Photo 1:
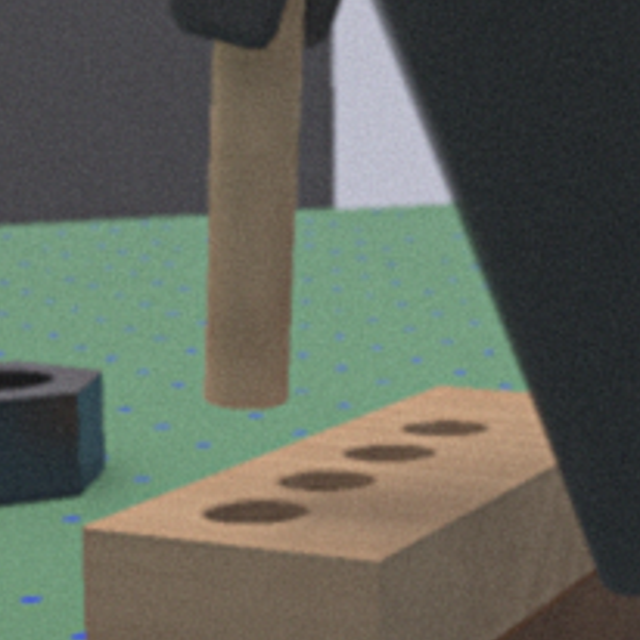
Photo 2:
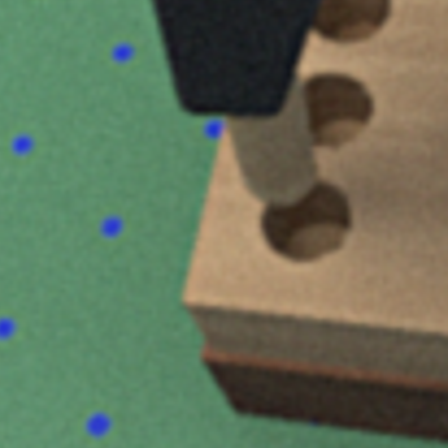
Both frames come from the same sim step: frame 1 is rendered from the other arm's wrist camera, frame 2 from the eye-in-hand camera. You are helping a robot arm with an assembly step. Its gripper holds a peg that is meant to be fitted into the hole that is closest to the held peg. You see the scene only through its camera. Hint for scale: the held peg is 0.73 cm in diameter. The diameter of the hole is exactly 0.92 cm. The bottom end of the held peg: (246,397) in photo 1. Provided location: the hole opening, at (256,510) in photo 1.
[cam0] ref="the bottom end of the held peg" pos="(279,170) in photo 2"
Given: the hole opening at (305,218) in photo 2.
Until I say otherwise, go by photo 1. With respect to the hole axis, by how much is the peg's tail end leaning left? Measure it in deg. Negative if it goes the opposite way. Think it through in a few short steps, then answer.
Tip at (246,397)
30 mm back along its center line: (257,60)
If it were straight, that would be at (239,56)
The difference has a component of 17.9 px right
At about 12.0 px/mm, that's 17.9 / 12.0 = 1.5 mm
Its tail end leans asin(1.5 / 30) = 3° that way, so its tip points left
So: -3
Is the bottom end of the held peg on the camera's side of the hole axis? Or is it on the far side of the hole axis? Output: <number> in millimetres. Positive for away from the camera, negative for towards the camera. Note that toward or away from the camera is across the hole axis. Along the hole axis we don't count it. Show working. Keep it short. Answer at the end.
Photo 1: tip at (246,397), hole at (256,510)
Photo 2: tip at (279,170), hole at (305,218)
Let g be the gap along the axis, d the offset away from photo 1's camera, and s the offset to the right in photo 1
s ≈ -0.7 mm
In photo 1 it looks 10.0 mm out along the axis: 0.97 g + 0.25 d = 10.0
In photo 2 it looks 5.2 mm out along the axis: 0.46 g + 0.89 d + 0.03 s = 5.2
Solving: g = 10.1 mm, d = 0.6 mm
So: +0.6
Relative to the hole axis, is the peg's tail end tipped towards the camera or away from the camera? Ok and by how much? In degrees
towards, 6 degrees
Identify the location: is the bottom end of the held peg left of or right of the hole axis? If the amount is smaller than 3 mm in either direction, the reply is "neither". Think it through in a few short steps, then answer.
Tip at (246,397), hole at (256,510)
Gap along the axis ≈ 10.1 mm
Pushed straight in, it lands at (248,508)
Its miss has a component of 7.8 px left
Scale that way ≈ 11.52 px/mm
Offset = 7.8 / 11.52 = 0.7 mm
So: neither
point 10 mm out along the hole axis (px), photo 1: (254,400)
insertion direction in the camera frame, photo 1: [-0.01, 0.99, 0.15]
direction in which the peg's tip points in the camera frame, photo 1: [-0.08, 0.97, 0.24]
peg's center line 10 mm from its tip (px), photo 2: (268,128)
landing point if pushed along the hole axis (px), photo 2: (296,215)
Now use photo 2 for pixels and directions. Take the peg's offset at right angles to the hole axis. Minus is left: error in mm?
-0.7 mm
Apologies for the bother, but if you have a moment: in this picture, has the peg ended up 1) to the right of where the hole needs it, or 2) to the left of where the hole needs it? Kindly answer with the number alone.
2
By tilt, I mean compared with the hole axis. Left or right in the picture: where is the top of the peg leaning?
Right
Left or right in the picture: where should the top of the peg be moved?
Left
